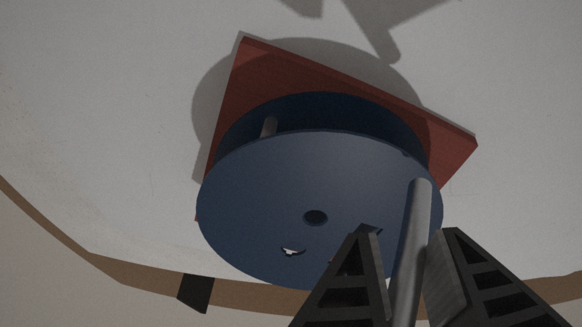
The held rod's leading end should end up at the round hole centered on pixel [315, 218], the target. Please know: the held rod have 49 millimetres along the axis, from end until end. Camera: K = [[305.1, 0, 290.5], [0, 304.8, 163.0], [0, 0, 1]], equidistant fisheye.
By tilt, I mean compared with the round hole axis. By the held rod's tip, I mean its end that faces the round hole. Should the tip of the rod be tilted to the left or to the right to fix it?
The tip should be tilted to the left.

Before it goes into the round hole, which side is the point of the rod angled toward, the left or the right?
It's angled toward the right.

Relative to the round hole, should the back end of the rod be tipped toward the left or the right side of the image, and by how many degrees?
Toward the right side, 17 degrees

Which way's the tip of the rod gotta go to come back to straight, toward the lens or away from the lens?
Toward

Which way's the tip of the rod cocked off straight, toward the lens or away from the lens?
Away

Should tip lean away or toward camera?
toward

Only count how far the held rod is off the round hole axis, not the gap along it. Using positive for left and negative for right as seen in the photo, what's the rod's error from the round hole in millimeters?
-35.1 mm

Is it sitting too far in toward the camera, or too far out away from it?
Too far in toward the camera

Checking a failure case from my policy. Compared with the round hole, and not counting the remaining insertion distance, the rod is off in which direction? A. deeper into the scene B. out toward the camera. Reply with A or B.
B

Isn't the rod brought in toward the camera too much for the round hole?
Yes
